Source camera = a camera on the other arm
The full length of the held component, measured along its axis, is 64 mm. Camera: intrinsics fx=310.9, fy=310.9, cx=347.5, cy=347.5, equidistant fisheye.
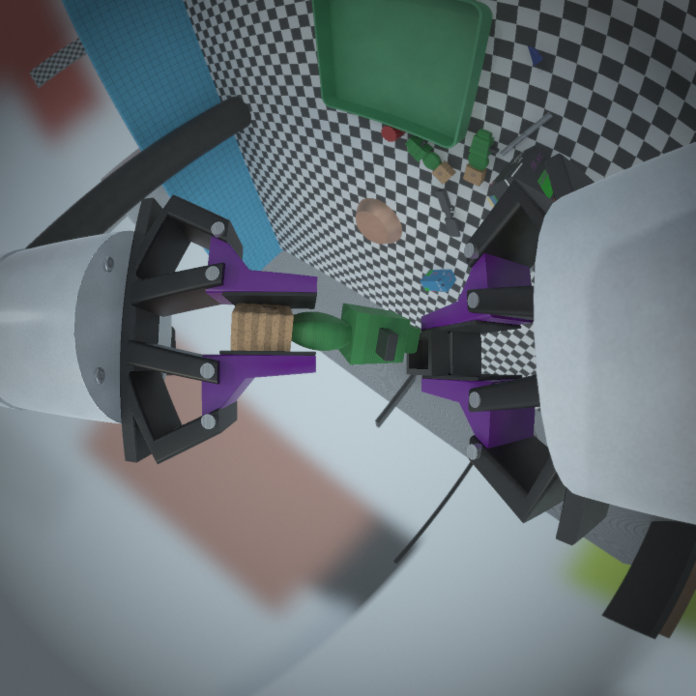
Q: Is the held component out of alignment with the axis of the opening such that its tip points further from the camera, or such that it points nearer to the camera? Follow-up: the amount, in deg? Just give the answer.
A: 0 degrees
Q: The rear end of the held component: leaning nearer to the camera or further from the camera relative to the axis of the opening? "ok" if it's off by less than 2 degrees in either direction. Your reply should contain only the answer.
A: ok
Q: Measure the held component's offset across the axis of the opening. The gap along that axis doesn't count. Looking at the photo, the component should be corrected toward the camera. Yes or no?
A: Yes
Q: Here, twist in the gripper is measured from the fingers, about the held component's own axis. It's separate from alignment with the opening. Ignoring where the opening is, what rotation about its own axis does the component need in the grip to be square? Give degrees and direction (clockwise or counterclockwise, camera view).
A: 20° counterclockwise
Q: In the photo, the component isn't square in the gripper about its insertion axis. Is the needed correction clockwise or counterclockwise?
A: Counterclockwise
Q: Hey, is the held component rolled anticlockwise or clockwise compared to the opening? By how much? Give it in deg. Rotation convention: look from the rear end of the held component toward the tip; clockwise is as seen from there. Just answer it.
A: 20 degrees clockwise
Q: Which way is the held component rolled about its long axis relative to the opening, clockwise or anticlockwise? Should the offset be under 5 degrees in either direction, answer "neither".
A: clockwise
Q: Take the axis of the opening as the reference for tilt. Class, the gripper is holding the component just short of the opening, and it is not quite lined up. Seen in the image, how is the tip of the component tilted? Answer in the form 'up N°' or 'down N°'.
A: down 2°
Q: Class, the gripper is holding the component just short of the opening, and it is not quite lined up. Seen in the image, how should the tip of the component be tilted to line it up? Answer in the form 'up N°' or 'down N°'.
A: up 2°
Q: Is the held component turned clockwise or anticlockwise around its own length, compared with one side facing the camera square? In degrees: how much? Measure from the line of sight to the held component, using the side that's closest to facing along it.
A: 13 degrees clockwise
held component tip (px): x=411, y=336
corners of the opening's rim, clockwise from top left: x=408, y=339, x=427, y=336, x=428, y=369, x=408, y=368
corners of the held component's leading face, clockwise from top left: x=407, y=322, x=420, y=329, x=416, y=351, x=403, y=343
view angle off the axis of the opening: 60 degrees
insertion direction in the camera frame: [0.96, 0.02, 0.29]
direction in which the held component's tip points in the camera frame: [0.96, 0.05, 0.29]
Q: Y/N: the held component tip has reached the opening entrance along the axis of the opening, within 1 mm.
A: yes
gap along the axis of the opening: 0.3 mm
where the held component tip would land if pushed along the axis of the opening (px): x=412, y=336
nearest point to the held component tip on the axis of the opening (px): x=417, y=353
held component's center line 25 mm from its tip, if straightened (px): x=347, y=334
